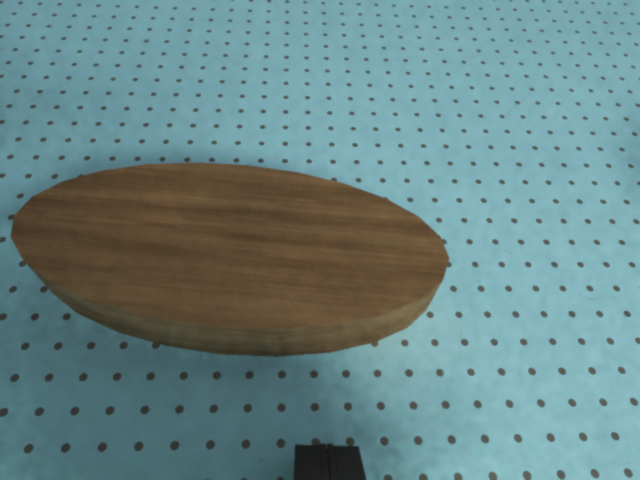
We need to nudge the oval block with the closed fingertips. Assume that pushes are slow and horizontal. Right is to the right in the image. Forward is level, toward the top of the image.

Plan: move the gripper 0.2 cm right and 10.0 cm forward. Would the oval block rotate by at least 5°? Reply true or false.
true

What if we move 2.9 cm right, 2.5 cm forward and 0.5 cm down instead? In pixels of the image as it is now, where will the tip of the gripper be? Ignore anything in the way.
(406, 387)

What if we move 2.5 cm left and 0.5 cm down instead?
(244, 465)

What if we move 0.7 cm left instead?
(301, 463)
